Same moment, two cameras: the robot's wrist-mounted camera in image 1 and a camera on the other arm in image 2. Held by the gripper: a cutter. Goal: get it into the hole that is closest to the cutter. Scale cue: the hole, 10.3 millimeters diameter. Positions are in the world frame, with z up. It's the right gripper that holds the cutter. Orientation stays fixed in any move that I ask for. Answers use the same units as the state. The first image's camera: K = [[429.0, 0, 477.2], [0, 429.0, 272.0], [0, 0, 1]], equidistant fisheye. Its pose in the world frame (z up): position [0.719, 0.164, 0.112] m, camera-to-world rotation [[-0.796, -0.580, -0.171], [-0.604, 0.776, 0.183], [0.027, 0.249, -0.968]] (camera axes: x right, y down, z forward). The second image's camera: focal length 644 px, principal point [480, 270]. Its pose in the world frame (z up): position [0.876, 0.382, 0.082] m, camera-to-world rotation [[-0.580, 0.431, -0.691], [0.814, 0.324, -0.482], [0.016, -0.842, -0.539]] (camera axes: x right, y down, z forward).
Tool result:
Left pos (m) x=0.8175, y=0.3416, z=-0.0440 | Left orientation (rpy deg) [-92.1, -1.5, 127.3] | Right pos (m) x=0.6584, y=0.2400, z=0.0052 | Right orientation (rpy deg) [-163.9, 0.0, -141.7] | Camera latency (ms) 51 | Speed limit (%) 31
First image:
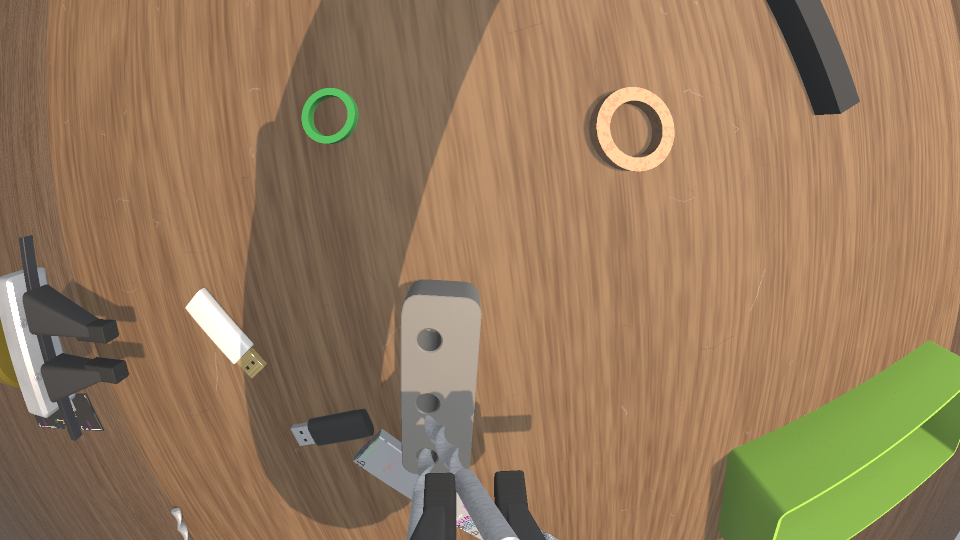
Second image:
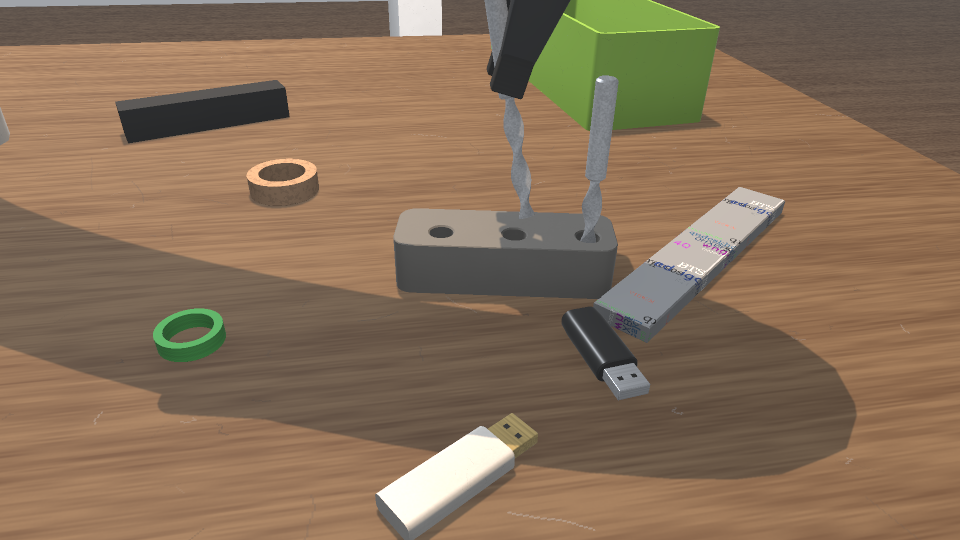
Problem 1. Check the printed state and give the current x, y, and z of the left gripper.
x=0.8175, y=0.3416, z=-0.0440
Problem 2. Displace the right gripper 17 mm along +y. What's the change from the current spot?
x=0.0000, y=0.0170, z=0.0000
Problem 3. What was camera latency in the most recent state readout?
51 ms
